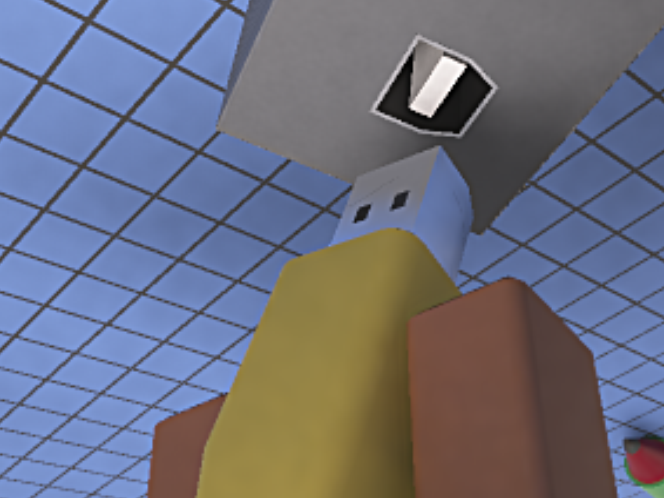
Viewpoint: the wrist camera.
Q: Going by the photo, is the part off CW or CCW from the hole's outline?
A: It's off 30° CW.
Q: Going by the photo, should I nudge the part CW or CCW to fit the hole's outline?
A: Nudge it 30° CCW.
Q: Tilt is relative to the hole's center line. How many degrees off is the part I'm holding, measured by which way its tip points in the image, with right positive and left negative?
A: 9°
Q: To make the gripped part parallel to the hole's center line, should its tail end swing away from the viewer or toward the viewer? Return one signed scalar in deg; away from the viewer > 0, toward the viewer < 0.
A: 3
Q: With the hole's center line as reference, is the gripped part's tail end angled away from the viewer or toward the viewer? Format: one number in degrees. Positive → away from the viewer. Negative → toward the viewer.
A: -3
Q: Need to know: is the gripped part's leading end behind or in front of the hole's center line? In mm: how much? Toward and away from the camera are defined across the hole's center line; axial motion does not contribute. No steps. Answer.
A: 1.2 mm behind
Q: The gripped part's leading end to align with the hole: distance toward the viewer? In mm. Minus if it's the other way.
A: 1.2
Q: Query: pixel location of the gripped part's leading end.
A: (422, 192)
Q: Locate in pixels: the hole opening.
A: (436, 93)
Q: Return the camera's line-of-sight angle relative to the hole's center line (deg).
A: 40
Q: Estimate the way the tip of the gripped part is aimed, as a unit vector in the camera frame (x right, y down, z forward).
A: [0.25, -0.75, 0.61]
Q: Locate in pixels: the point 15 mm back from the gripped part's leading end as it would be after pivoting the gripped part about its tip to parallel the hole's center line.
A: (410, 341)
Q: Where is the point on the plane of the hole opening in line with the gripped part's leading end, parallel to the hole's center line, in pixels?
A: (429, 104)
